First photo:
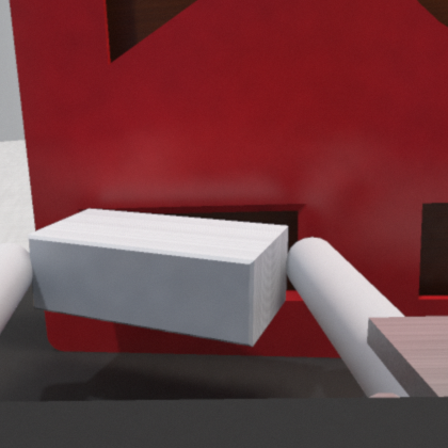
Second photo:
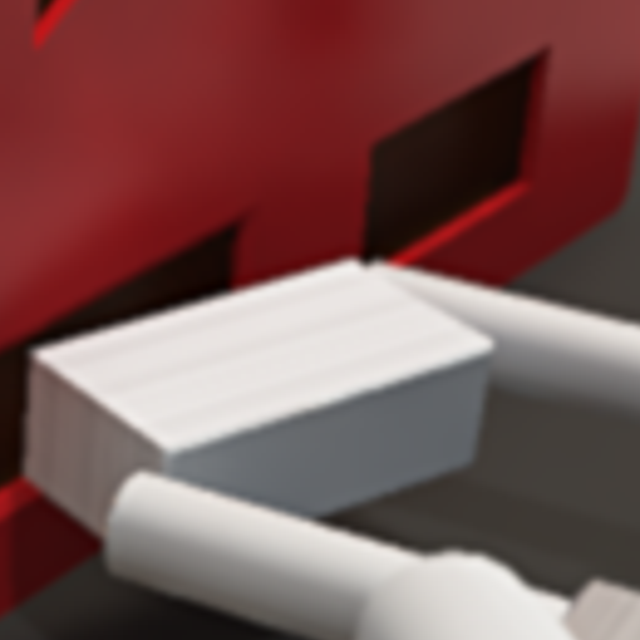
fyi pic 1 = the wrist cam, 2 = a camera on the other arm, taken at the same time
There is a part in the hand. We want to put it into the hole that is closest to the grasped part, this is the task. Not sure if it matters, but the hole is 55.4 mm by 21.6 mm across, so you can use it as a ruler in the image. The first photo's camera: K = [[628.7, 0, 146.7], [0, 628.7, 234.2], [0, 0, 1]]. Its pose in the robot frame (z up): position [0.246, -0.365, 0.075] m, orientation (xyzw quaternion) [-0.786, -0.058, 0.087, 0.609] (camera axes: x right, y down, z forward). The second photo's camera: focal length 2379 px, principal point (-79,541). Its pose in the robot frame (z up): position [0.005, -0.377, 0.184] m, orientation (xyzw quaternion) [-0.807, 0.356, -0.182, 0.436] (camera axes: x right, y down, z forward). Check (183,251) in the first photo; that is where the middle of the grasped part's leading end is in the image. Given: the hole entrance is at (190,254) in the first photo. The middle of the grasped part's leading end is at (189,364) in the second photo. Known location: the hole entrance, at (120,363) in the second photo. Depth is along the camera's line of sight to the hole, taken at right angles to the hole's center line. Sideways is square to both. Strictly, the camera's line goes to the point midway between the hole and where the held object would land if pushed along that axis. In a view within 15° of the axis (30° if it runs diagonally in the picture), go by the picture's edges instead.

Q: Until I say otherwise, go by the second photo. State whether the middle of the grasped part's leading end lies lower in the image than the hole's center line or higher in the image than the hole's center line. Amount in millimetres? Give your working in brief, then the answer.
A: Leading end at (189,364), hole at (120,363)
Gap along the axis ≈ 11.2 mm
Pushed straight in, it lands at (121,336)
Its miss has a component of 25.3 px up in the image
Scale that way ≈ 7.63 px/mm
Offset = 25.3 / 7.63 = 3.3 mm
=> Higher, 3.3 mm

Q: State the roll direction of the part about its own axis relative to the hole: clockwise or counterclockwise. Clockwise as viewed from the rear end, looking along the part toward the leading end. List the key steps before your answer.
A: Across its leading end, its midline runs from (183,418) to (194,307)
Matched to the hole, that would run from (185,418) to (192,308)
So it's rolled about 3° clockwise
=> Clockwise

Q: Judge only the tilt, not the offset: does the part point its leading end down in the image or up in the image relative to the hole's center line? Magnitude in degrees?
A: Up, 9°

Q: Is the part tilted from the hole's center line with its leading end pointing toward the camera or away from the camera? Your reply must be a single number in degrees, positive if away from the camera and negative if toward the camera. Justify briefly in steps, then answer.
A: If it were straight, the part would be seen about 59° from end-on
It's seen about 48° from end-on
Its rear end leans 59 - 48 = 11° toward the camera, so its leading end points away from the camera
=> 11

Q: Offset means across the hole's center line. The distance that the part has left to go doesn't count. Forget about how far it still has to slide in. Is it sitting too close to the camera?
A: Yes

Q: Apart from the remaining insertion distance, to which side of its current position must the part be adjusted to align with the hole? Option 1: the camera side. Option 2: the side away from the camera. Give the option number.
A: 2

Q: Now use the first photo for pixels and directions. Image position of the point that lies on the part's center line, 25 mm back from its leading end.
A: (137,283)

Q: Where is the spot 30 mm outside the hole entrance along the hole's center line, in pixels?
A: (171,293)

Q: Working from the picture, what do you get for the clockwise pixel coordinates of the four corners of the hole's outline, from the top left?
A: (85,216), (298,211), (298,293), (92,292)

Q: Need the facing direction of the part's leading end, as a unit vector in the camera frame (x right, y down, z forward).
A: [0.43, -0.25, 0.86]

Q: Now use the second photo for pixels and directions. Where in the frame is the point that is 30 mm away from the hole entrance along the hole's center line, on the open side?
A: (307,441)

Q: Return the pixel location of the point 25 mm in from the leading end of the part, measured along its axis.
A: (316,449)

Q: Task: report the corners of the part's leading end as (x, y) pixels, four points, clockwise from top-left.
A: (32,353), (344,264), (329,373), (26,468)

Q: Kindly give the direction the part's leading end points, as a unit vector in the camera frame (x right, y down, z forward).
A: [-0.54, -0.46, 0.70]

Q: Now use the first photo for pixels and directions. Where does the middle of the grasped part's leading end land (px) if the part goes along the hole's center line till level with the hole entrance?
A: (189,239)

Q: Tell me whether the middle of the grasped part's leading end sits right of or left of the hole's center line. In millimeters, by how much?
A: Left, 1.9 mm

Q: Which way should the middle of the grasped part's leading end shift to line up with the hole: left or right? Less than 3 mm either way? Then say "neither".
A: neither

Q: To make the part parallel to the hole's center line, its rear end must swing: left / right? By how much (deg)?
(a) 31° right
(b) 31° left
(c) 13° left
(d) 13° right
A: d

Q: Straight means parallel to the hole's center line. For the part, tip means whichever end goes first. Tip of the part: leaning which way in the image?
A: Right
